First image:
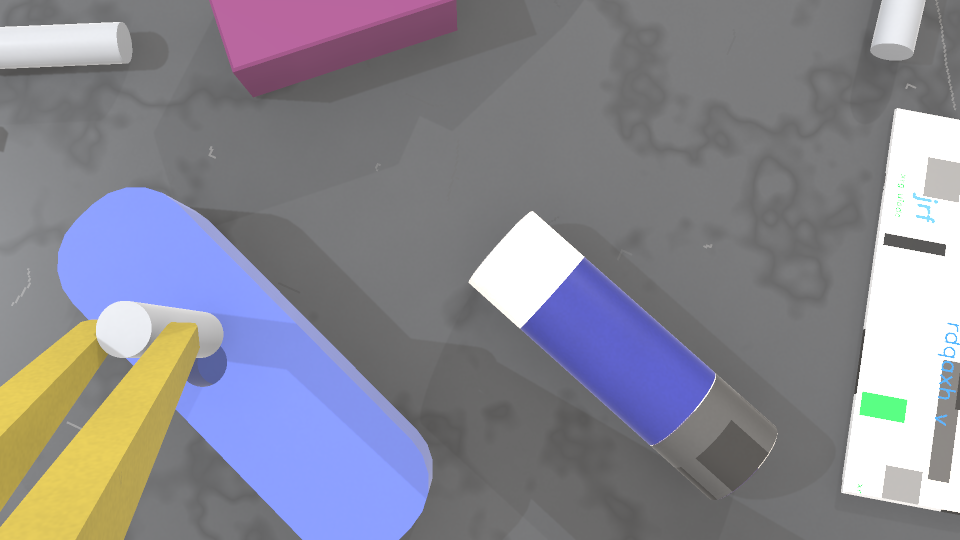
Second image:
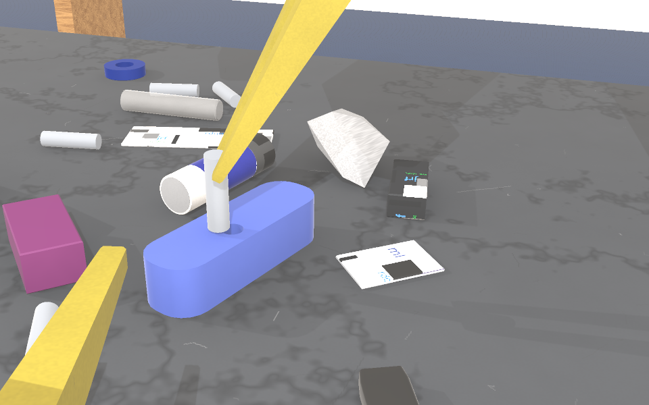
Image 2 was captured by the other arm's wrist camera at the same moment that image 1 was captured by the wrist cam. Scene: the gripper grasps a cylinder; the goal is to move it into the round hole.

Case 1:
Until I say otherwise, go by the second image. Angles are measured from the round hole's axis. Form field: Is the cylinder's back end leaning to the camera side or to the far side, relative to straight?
The back end leans 4° to the camera side.

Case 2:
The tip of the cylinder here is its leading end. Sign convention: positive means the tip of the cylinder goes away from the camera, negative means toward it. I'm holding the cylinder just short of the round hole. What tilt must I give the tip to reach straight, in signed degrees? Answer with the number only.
-4

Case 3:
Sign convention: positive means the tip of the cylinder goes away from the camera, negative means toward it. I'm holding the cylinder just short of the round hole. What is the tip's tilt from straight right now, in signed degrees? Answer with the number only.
4

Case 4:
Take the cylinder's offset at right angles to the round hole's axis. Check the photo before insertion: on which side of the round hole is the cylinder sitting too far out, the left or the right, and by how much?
The left, 6 mm
